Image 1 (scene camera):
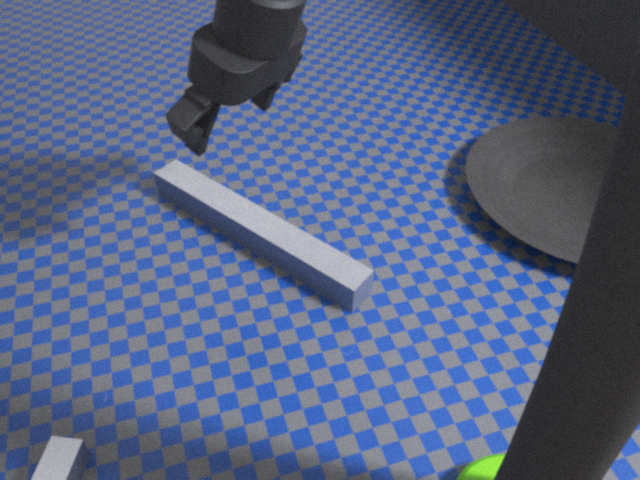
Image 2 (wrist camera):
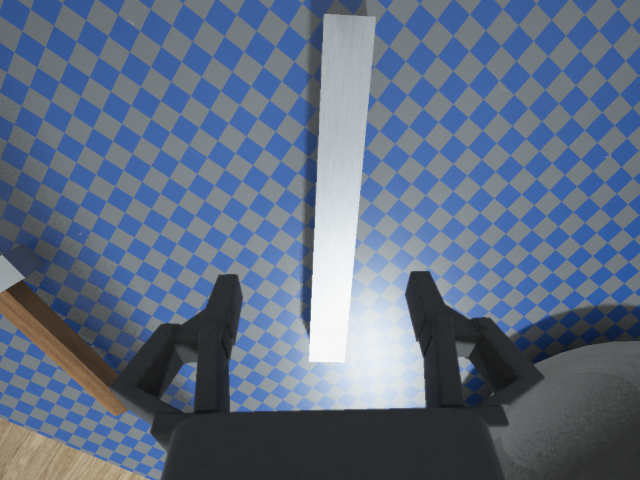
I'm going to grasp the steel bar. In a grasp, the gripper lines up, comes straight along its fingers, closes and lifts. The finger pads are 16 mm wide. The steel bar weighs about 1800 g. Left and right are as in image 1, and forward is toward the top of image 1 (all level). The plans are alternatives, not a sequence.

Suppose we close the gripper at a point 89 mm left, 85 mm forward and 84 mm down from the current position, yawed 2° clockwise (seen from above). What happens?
The fingers miss it, and close on air.

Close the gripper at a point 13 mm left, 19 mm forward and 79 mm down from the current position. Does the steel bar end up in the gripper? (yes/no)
no
